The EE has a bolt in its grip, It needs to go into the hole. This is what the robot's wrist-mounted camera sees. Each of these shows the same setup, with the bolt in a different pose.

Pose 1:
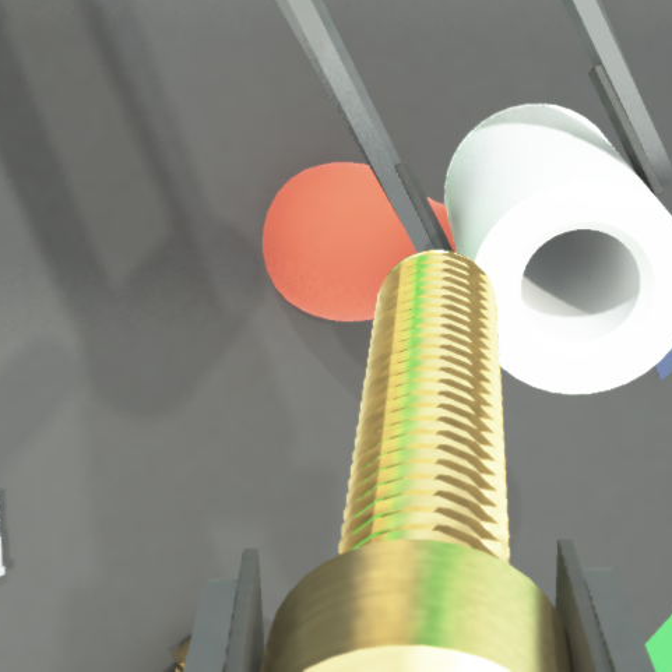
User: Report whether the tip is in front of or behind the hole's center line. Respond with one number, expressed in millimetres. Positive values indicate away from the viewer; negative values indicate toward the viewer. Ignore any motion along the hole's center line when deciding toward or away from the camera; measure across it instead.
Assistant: -8.7
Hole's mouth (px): (582, 290)

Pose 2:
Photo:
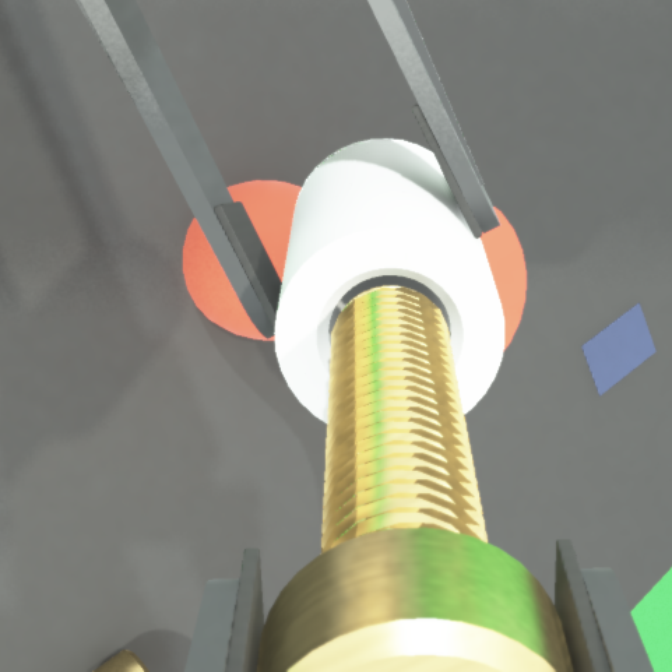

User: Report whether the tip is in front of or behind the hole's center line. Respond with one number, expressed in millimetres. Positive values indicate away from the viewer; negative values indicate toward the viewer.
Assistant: 0.0
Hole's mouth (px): (390, 337)

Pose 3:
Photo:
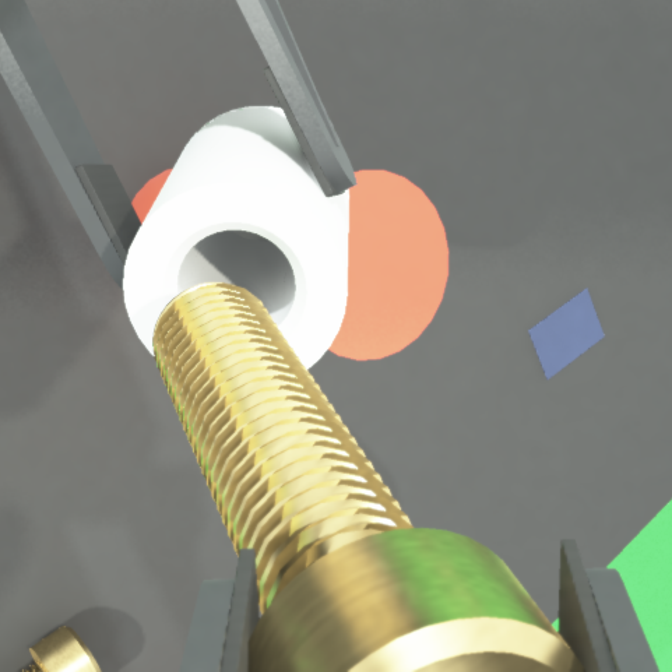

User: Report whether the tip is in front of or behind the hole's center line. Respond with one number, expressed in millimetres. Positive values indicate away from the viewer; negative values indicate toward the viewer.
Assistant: 3.4
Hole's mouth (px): (235, 290)

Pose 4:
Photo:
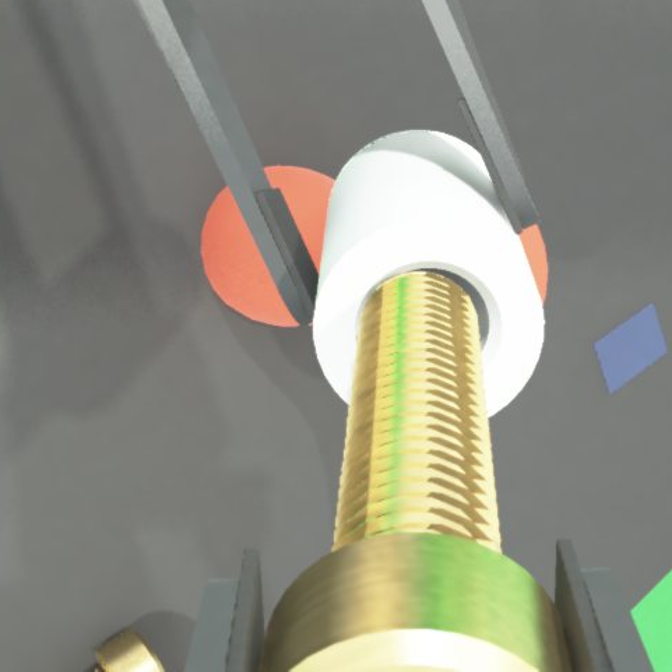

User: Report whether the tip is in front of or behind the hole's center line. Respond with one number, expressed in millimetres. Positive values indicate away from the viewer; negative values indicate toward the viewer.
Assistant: -1.5
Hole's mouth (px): (428, 330)

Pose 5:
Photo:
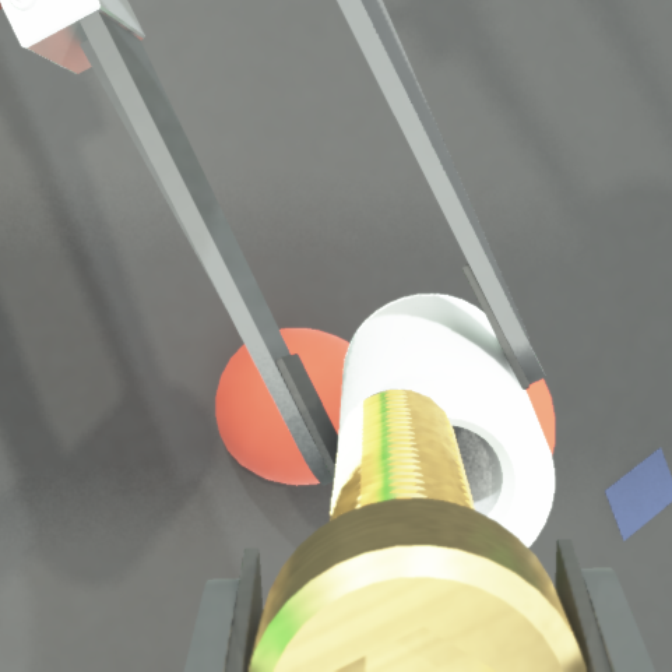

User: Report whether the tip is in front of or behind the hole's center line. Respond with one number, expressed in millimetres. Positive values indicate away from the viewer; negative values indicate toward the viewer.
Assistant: -10.3
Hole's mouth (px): (445, 484)
